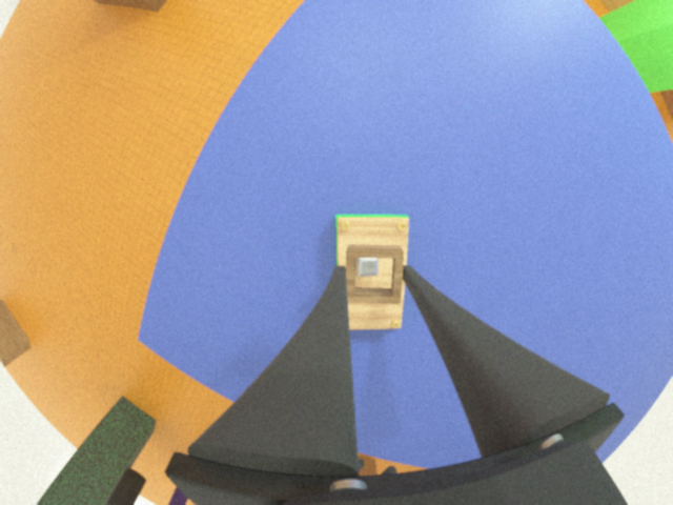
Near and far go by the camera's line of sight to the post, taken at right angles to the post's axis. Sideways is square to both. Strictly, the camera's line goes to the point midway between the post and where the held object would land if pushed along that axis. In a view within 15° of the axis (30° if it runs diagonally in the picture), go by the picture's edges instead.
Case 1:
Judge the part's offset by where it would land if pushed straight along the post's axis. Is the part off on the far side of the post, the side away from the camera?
No

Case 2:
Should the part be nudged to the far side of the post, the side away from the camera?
Yes

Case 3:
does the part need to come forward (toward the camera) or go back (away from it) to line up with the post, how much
back, 6.3 mm

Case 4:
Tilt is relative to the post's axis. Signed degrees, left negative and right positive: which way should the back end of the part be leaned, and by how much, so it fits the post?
+5°
